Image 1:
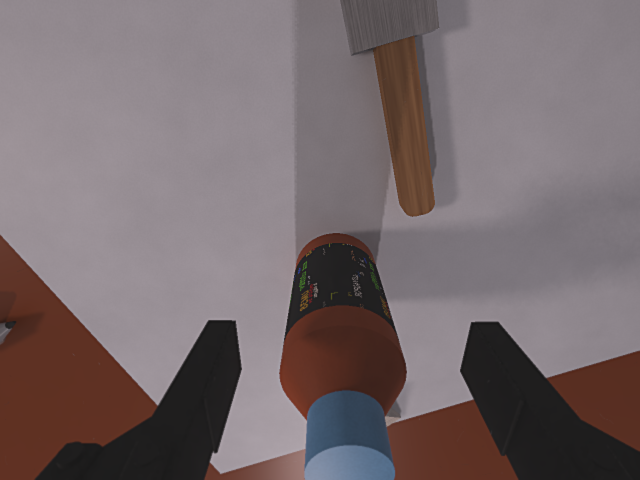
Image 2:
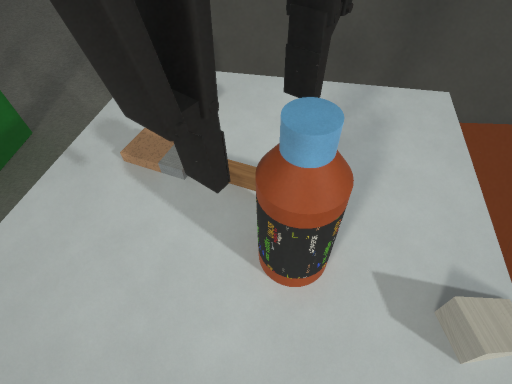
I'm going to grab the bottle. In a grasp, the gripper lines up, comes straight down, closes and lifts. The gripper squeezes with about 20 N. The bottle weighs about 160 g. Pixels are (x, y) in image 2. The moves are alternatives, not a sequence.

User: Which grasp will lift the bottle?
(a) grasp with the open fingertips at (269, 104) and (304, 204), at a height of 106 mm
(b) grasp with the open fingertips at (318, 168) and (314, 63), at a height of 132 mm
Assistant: (a)

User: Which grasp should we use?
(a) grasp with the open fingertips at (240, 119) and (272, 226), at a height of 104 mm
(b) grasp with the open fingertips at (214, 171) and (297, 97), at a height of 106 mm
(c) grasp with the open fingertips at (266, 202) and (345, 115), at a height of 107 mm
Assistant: (c)

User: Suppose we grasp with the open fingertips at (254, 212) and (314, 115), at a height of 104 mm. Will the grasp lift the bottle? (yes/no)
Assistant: yes

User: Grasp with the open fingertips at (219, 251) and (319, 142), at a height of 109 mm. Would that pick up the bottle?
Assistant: No.

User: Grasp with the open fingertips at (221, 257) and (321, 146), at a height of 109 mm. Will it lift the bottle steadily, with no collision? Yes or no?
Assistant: No

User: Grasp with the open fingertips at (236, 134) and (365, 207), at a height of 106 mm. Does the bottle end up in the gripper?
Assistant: Yes.
